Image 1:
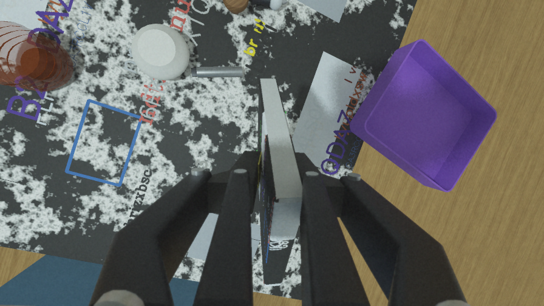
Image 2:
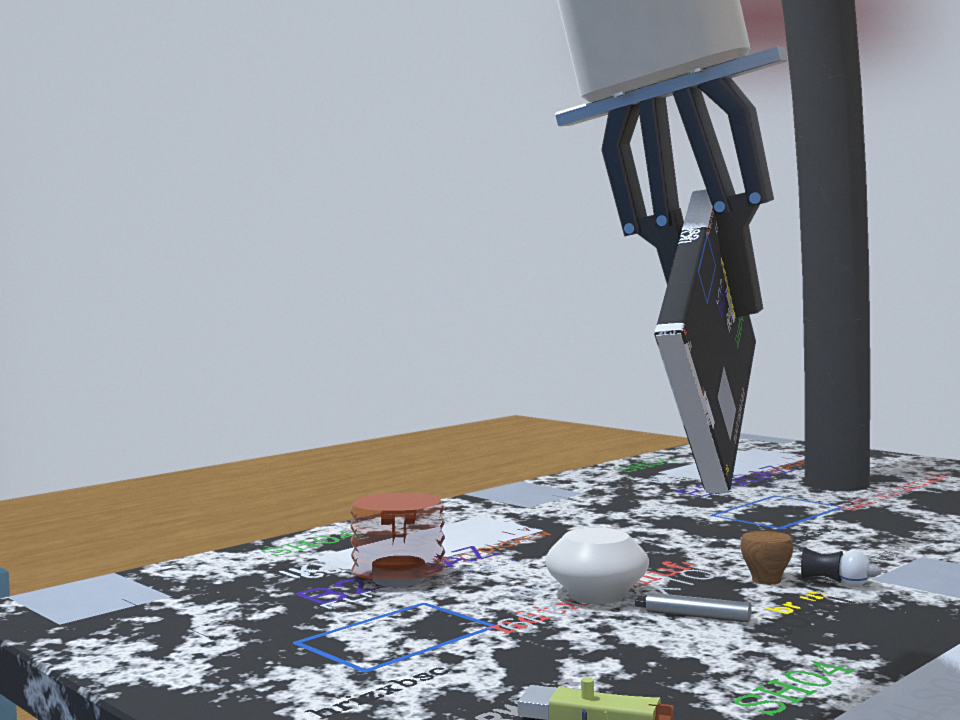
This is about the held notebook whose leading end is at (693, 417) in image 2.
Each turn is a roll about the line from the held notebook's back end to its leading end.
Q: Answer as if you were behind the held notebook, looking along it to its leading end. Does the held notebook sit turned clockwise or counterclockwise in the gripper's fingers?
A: Counterclockwise
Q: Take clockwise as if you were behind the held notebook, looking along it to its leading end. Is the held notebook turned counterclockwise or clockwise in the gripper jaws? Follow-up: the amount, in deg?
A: 6.8 degrees counterclockwise
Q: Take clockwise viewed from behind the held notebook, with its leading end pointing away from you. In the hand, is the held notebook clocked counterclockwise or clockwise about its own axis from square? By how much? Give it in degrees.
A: 6.8 degrees counterclockwise
